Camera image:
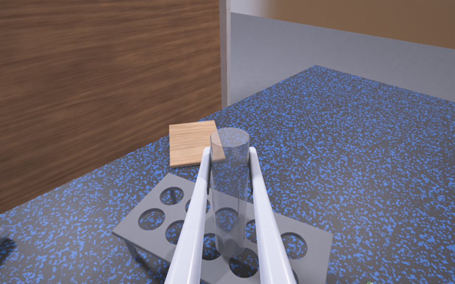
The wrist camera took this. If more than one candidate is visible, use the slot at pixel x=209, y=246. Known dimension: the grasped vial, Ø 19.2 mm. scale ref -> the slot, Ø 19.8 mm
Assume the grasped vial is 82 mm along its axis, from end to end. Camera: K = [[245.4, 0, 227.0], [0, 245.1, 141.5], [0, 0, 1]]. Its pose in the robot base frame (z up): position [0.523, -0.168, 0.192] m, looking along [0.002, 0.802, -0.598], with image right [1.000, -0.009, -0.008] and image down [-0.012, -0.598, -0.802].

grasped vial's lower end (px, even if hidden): x=230, y=244
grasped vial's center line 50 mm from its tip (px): x=230, y=187
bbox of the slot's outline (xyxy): [195, 233, 224, 260]
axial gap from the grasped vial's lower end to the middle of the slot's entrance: 3.8 mm
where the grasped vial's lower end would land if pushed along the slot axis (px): x=230, y=248
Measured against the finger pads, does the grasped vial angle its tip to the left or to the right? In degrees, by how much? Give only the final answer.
0°
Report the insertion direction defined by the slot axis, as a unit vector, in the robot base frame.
[0.00, 0.00, -1.00]
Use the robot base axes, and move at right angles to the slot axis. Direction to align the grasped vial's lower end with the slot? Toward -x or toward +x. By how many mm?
-x, 13.9 mm
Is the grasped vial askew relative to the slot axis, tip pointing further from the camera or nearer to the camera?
nearer
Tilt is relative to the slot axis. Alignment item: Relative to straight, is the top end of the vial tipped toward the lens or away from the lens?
The top end is tipped 6° away from the lens.
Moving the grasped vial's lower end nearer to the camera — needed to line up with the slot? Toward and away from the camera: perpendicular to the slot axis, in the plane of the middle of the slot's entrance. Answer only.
no
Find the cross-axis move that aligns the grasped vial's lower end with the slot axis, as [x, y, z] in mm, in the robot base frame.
[-13.9, 1.6, 0.0]
